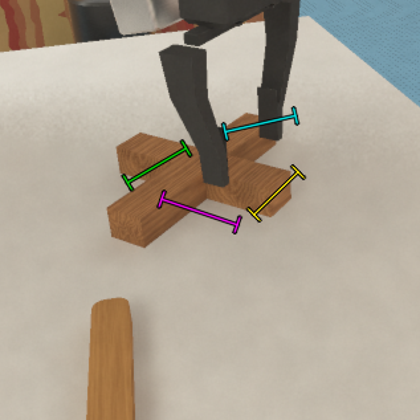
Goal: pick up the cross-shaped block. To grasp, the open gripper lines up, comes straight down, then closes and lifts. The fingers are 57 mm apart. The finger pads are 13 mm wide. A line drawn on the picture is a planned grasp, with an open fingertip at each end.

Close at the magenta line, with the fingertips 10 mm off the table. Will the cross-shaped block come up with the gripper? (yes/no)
no
